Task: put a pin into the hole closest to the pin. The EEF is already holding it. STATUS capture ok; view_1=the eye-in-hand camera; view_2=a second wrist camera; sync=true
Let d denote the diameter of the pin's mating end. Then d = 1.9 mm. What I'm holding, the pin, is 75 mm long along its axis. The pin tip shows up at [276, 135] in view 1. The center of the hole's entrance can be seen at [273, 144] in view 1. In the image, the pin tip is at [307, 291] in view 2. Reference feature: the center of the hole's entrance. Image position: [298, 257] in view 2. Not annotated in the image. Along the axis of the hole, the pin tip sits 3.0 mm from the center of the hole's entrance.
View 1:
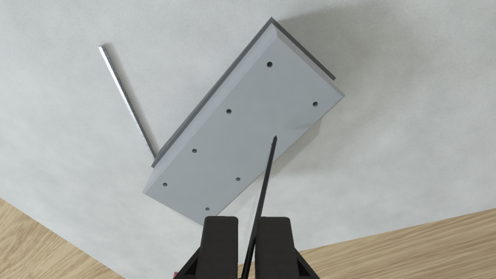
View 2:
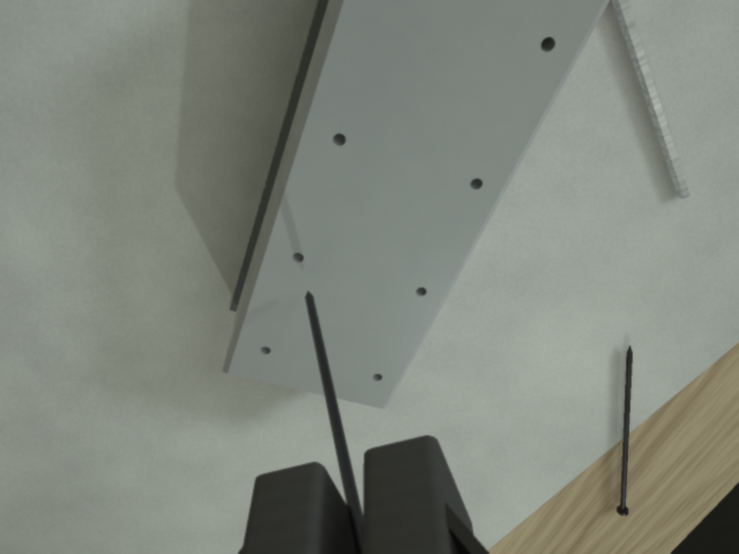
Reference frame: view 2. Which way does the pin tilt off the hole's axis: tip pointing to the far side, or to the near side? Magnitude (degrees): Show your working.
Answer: If it were straight, the pin would be seen about 38° from end-on
It's seen about 30° from end-on
Its rear end leans 38 - 30 = 8° to the near side, so its tip points to the far side
=> far side, 8°
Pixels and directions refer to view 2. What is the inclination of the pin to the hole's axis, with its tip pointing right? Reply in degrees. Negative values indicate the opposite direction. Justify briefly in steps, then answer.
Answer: Tip at [307, 291]
50 mm back along its center line: [343, 455]
If it were straight, that would be at [288, 489]
The difference has a component of 49.1 px right
At about 6.59 px/mm, that's 49.1 / 6.59 = 7.5 mm
Its rear end leans asin(7.5 / 50) = 9° that way, so its tip points left
=> -9
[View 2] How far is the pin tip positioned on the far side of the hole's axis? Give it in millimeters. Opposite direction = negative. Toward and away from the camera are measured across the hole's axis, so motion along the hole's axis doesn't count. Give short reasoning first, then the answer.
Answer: View 2: tip at [307, 291], hole at [298, 257]
View 1: tip at [276, 135], hole at [273, 144]
Let g be the gap along the axis, d the offset away from view 2's camera, and s the offset to the right in view 2
s ≈ 2.9 mm
In view 2 it looks 7.0 mm out along the axis: 0.57 g + 0.82 d - 0.02 s = 7.0
In view 1 it looks -4.3 mm out along the axis: 0.52 g - 0.66 d - 0.54 s = -4.3
Solving: g = 3.0 mm, d = 6.5 mm
=> 6.5
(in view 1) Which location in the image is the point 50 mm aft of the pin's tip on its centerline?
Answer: [258, 214]
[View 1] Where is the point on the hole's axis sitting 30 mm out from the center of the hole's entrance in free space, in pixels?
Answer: [279, 182]
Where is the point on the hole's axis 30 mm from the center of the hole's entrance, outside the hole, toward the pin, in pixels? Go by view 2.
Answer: [285, 353]
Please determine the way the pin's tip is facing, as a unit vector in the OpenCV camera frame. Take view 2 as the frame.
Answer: [-0.19, -0.47, 0.86]
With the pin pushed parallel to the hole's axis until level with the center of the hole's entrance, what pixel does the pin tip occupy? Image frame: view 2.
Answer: [308, 282]
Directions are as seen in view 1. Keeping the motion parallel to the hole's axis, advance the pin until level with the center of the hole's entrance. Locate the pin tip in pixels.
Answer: [275, 132]
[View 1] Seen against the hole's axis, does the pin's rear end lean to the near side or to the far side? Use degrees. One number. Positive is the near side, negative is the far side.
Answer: -1
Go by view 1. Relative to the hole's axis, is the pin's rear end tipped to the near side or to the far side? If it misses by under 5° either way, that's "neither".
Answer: neither
